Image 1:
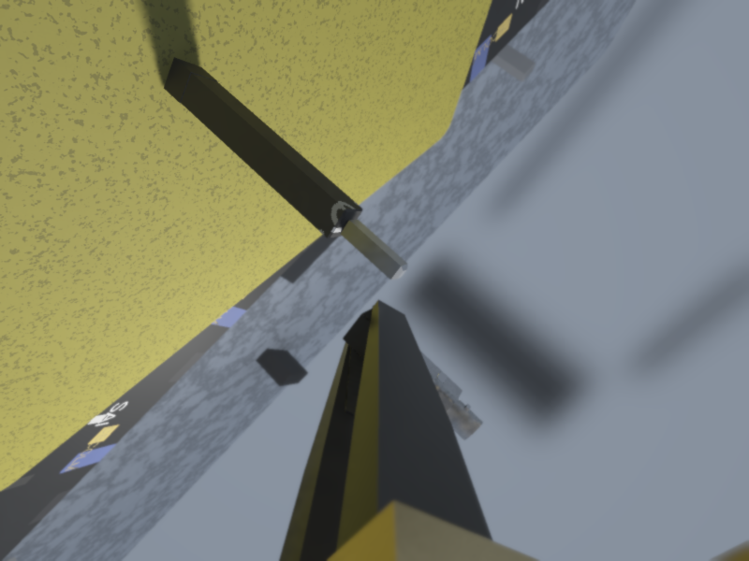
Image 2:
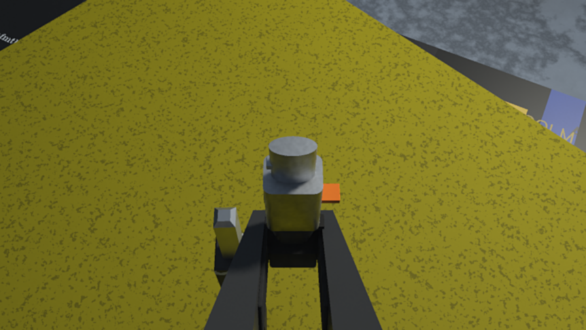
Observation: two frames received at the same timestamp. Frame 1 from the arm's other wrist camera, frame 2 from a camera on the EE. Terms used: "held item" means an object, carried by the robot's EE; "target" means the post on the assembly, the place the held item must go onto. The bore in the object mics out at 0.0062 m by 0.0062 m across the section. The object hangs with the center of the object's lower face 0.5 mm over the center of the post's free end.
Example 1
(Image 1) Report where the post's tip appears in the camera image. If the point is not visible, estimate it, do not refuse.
[402, 274]
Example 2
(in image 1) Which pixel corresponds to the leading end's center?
[360, 321]
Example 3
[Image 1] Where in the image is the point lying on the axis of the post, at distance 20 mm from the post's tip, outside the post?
[450, 317]
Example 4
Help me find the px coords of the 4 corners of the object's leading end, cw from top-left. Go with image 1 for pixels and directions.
[361, 312], [378, 304], [358, 329], [341, 339]
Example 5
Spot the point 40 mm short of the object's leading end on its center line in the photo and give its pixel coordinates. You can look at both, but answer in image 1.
[458, 416]
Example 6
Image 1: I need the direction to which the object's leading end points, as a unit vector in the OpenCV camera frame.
[-0.72, -0.66, 0.23]
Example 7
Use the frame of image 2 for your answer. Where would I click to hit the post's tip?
[224, 215]
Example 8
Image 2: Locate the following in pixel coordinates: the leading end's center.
[292, 246]
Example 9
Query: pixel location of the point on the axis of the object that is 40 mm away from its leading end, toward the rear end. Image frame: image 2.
[292, 162]
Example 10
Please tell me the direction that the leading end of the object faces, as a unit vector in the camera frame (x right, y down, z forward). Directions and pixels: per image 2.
[0.00, 0.51, 0.86]
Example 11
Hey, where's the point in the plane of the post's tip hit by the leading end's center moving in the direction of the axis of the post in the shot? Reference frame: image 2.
[292, 246]
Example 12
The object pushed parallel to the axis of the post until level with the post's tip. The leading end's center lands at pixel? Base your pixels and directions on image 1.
[358, 320]
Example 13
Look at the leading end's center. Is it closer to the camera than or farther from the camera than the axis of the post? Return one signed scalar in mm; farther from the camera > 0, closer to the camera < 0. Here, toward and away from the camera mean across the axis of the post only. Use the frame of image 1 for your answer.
0
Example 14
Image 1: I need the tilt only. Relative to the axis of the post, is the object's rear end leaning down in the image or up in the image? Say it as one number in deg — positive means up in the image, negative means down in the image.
0
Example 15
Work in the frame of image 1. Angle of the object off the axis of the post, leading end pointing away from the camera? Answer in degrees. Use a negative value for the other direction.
0
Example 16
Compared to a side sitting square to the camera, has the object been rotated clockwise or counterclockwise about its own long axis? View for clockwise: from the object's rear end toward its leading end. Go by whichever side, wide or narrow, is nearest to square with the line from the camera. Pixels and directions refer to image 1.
counterclockwise
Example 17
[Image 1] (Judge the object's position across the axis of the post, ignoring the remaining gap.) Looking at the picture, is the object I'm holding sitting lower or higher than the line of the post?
lower
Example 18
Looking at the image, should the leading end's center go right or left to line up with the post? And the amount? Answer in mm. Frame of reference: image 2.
left, 16 mm
